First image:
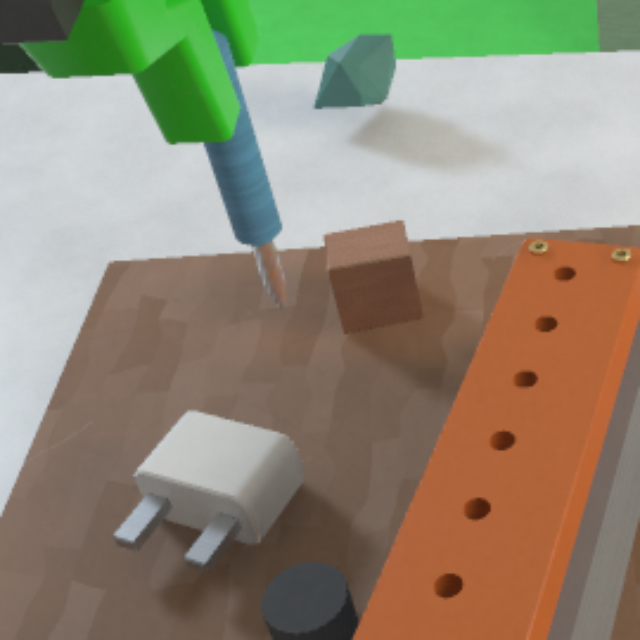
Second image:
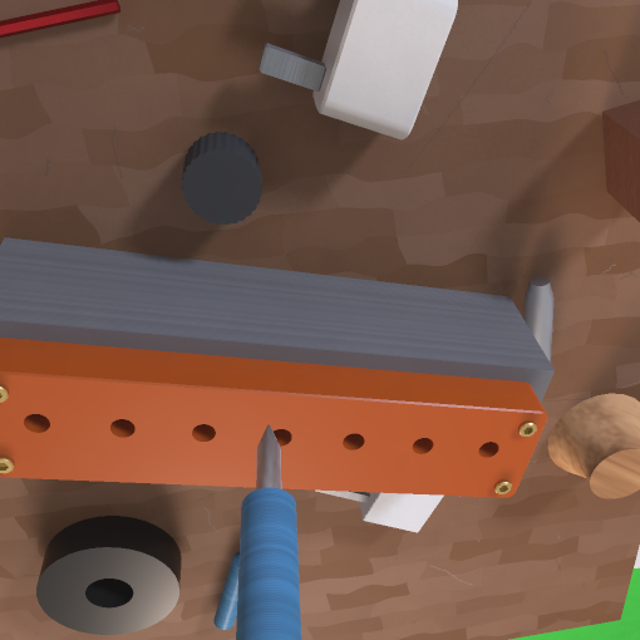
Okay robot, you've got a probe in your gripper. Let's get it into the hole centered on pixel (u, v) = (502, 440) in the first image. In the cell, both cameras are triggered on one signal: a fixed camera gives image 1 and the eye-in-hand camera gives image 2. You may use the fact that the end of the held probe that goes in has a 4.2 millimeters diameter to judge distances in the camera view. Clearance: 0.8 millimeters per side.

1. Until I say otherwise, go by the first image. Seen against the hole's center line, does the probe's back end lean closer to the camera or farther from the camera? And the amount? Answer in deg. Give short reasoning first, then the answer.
Tip at (283, 308)
30 mm back along its center line: (245, 188)
If it were straight, that would be at (246, 184)
The difference has a component of 4.1 px closer to the camera
At about 3.01 px/mm, that's 4.1 / 3.01 = 1.4 mm
Its back end leans asin(1.4 / 30) = 3° that way, so its tip points farther from the camera
So: Closer, 3°
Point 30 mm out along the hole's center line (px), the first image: (487, 340)
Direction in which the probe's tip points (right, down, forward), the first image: [0.05, 0.73, 0.69]
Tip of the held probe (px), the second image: (268, 426)
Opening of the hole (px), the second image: (280, 437)
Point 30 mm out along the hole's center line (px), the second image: (288, 522)
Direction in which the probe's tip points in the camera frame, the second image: [-0.12, -0.59, 0.80]
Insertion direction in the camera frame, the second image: [-0.16, -0.58, 0.79]
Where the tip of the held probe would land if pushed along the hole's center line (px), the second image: (260, 309)
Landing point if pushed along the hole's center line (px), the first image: (325, 452)
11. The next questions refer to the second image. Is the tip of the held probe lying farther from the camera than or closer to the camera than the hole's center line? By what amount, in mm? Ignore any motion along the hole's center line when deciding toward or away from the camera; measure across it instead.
Closer, 39.2 mm
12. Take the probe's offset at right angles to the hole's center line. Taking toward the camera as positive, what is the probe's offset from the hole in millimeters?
39.2 mm
